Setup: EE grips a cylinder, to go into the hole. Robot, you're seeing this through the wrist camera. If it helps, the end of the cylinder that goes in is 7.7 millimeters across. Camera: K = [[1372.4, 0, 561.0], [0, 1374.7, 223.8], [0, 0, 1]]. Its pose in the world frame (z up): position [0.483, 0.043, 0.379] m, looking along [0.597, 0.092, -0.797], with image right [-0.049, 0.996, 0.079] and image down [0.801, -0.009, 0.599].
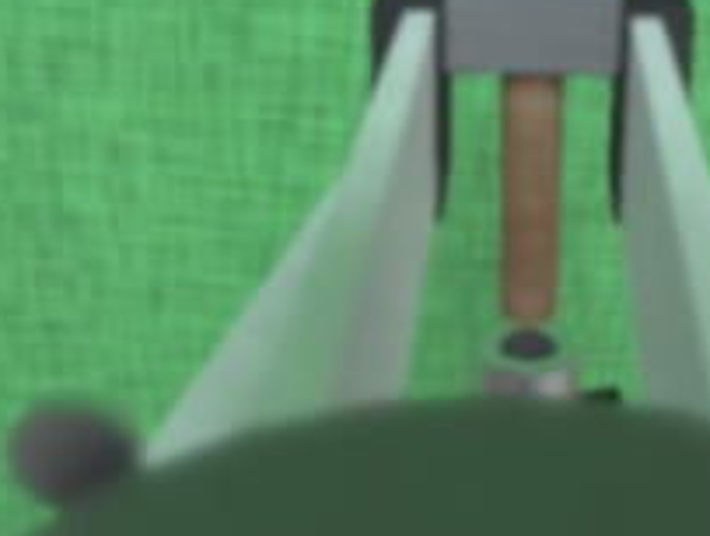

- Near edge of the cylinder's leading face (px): [528, 326]
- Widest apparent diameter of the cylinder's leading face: 47 px
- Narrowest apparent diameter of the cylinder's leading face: 25 px
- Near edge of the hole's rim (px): [528, 360]
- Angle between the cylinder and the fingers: 86 degrees
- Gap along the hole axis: 7 mm
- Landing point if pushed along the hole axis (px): [527, 360]
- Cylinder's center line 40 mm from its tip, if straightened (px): [536, 22]
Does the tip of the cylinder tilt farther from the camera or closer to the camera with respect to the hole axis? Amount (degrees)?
Farther, 2 degrees
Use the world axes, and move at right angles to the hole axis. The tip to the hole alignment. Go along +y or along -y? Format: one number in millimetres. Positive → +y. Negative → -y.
0
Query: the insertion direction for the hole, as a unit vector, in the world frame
[0.99, 0.00, 0.17]
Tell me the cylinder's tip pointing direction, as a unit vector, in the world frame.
[0.99, 0.01, 0.14]
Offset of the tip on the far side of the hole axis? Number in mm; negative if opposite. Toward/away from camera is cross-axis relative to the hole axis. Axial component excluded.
-4
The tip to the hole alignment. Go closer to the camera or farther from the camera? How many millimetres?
Farther, 4 mm
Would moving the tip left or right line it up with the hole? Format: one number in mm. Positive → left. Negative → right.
0
